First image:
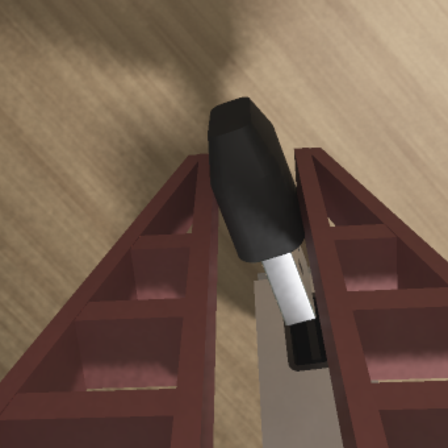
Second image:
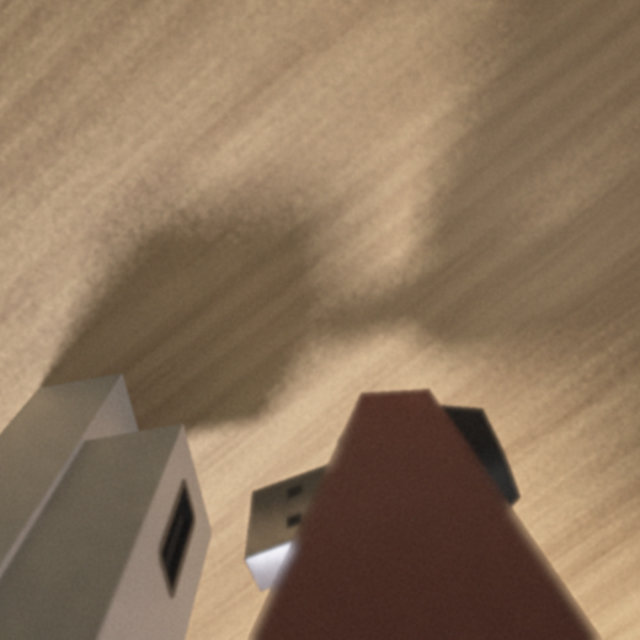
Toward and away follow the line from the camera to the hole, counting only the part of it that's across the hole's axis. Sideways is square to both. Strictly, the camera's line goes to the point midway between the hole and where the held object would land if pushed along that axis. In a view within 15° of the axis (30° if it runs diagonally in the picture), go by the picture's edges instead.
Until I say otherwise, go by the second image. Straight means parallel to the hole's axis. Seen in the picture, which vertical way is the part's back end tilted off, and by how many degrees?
Up, 10°
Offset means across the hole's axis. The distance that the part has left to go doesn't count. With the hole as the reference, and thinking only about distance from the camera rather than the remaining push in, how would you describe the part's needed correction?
Further from the camera
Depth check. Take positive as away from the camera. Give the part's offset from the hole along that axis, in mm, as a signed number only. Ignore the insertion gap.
-2.7
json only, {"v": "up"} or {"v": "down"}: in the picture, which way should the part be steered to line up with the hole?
{"v": "up"}
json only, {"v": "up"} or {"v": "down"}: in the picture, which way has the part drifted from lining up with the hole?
{"v": "down"}
